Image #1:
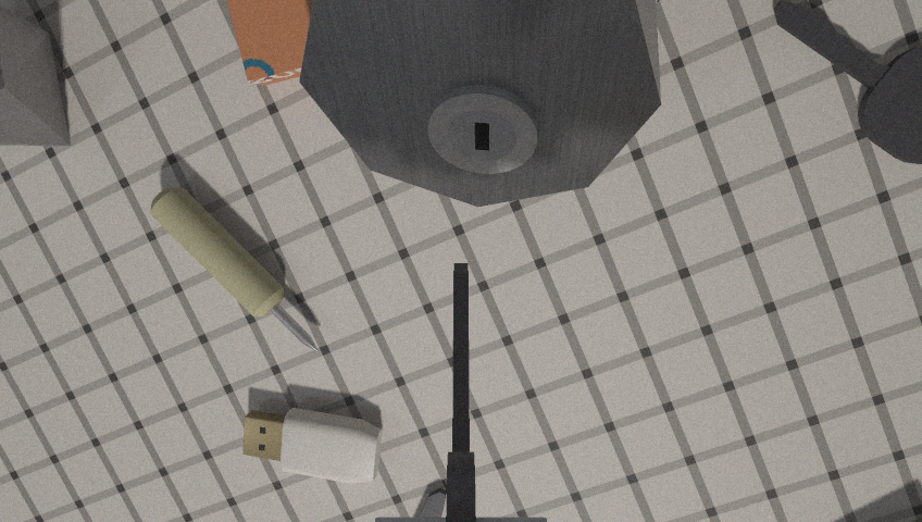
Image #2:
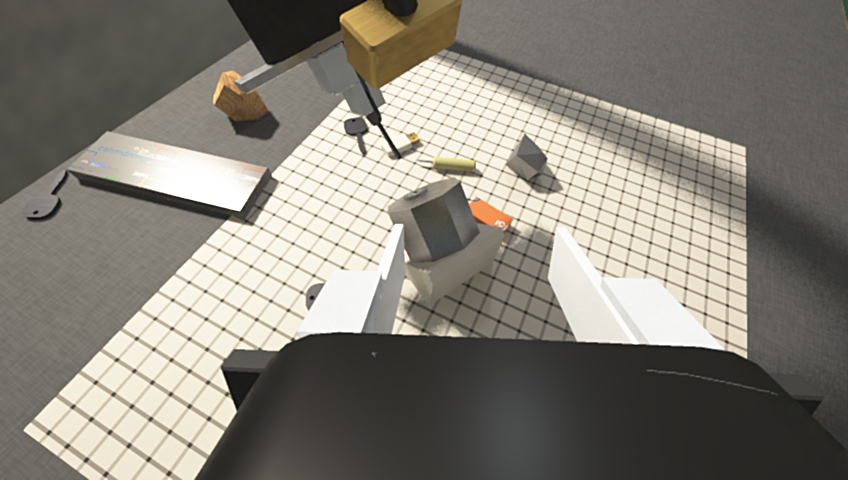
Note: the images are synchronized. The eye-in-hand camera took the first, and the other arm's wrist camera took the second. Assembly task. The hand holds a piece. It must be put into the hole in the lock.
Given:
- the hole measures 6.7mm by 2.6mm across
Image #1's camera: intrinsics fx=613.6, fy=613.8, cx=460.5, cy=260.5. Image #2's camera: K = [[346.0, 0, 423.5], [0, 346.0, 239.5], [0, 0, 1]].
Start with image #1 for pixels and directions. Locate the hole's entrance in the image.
(482, 136)
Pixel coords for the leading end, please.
(461, 266)
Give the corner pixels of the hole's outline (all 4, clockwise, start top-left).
(474, 122), (489, 123), (489, 150), (475, 149)
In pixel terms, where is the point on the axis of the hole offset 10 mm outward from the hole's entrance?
(474, 179)
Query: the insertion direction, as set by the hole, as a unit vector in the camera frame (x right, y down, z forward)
[0.14, -0.83, 0.54]
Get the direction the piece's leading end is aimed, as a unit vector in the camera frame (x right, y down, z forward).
[0.00, -0.86, 0.50]
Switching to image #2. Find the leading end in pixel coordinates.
(400, 159)
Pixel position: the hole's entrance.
(415, 192)
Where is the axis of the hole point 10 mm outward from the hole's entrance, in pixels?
(409, 180)
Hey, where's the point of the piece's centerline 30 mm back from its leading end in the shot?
(377, 122)
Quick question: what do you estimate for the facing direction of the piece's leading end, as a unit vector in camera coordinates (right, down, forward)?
[0.52, 0.80, 0.31]
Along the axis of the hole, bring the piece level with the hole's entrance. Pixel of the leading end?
(414, 192)
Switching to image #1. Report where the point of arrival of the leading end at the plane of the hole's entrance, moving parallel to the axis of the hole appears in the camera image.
(482, 139)
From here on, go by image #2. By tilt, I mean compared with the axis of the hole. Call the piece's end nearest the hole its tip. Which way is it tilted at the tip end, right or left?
right
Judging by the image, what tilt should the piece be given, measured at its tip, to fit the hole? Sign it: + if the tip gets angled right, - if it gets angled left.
-8.6°
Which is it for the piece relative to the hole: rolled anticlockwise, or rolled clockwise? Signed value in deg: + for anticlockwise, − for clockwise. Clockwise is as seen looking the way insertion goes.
-2.7
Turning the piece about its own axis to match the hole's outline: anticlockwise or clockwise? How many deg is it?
anticlockwise, 2.7°
